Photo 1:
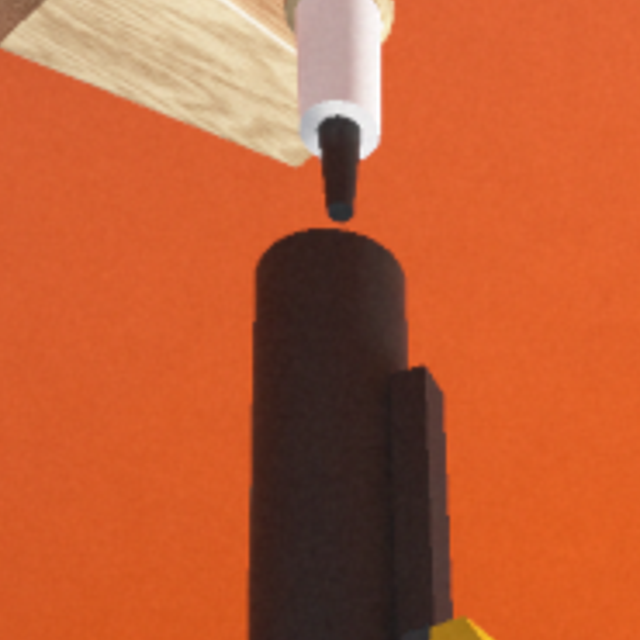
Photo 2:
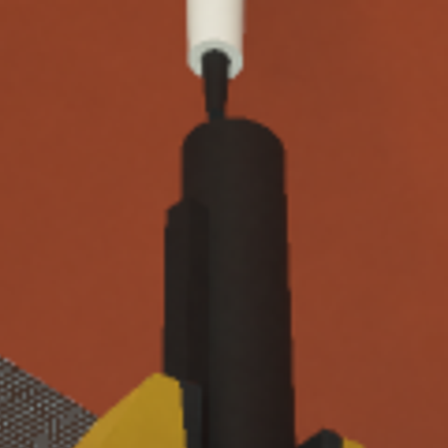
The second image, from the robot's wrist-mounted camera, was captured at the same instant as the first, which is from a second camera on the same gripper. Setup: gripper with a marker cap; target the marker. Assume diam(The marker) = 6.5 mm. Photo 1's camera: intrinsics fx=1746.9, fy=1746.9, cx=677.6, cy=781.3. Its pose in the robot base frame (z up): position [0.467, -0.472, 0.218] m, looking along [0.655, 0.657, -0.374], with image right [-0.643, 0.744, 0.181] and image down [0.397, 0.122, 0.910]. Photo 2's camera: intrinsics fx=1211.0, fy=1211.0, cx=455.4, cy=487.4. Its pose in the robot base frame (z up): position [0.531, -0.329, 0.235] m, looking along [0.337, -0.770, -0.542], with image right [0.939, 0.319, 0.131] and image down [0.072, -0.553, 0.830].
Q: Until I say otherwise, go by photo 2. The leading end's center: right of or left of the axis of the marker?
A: right
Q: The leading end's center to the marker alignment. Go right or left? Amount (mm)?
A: left, 1.8 mm
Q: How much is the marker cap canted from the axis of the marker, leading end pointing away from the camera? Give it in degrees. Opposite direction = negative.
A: 0
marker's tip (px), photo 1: (340, 212)
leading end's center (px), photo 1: (330, 279)
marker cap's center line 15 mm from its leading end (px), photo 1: (331, 449)
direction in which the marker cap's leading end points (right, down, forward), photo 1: [-0.09, -0.89, 0.45]
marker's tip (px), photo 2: (216, 115)
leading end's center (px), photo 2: (233, 151)
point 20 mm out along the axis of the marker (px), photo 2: (216, 269)
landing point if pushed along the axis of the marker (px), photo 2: (233, 117)
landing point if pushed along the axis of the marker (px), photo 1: (330, 229)
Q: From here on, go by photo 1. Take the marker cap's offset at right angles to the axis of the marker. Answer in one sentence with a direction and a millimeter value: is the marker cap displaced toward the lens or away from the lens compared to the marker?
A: It is displaced 1.6 mm away from the lens.
